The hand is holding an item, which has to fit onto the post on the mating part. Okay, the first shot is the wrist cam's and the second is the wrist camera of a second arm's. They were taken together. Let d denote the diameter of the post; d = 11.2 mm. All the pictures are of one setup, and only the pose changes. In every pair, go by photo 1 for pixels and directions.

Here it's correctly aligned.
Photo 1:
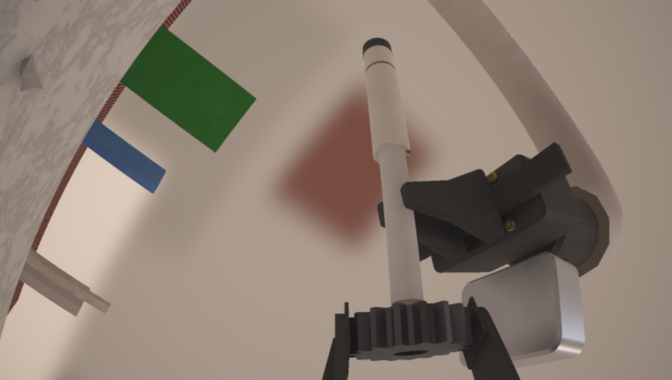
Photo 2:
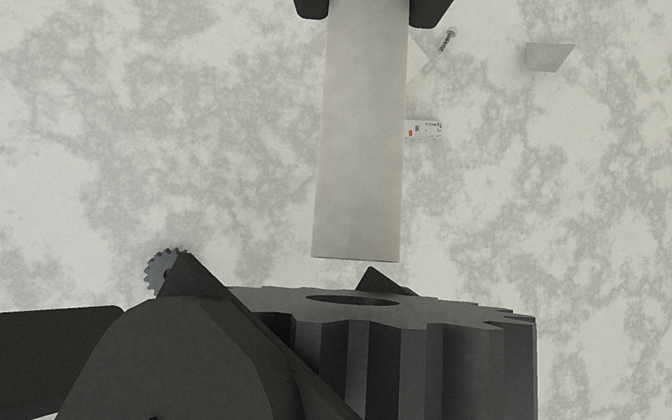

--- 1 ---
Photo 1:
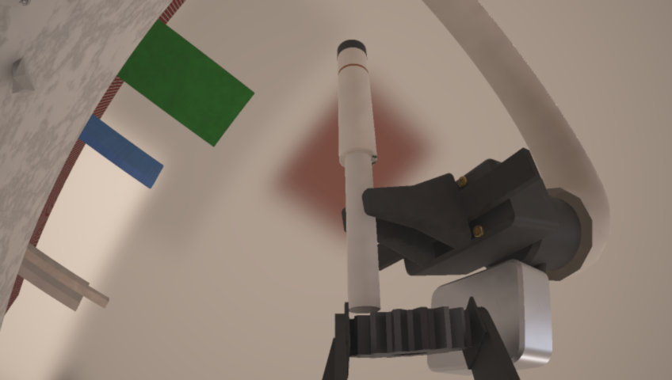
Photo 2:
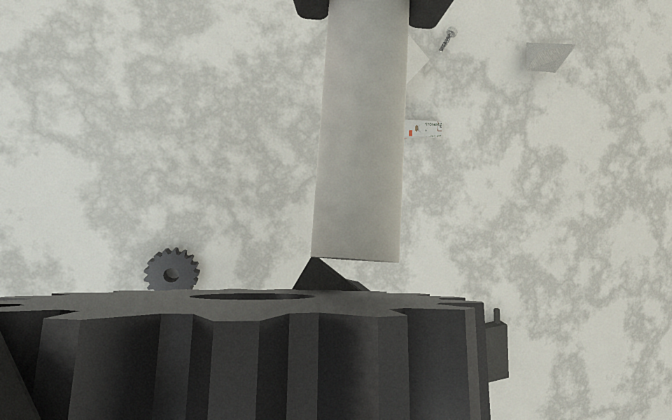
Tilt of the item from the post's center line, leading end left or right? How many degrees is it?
0°
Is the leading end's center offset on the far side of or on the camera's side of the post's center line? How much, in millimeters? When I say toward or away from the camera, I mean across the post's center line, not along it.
camera's side, 1 mm
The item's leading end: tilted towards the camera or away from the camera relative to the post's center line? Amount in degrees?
towards, 4°
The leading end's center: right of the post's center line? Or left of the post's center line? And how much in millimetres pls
right, 15 mm
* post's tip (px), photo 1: (364, 309)
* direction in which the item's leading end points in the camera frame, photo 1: [0.00, -0.87, 0.49]
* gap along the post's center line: 4 mm

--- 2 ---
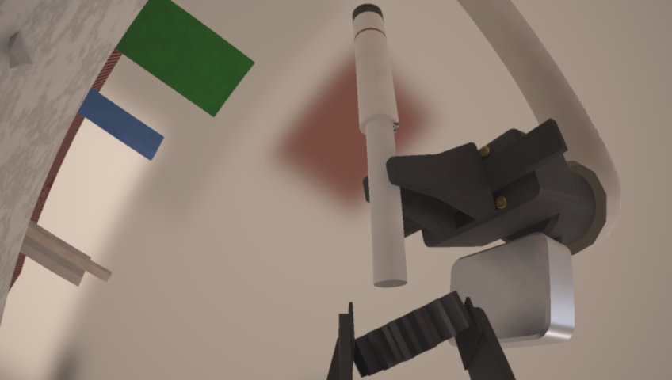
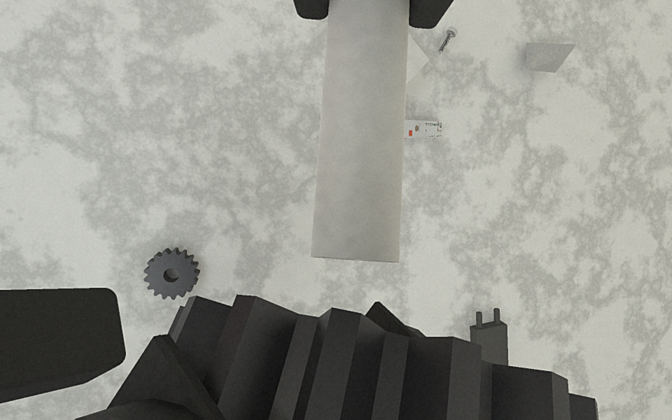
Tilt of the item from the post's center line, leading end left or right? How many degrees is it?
left, 23°
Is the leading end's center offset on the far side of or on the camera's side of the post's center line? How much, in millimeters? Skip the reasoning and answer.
far side, 5 mm
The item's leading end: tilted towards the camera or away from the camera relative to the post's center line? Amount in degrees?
towards, 5°
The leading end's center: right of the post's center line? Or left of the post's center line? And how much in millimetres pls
right, 3 mm
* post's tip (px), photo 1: (390, 283)
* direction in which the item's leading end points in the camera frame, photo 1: [-0.39, -0.81, 0.43]
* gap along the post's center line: 11 mm
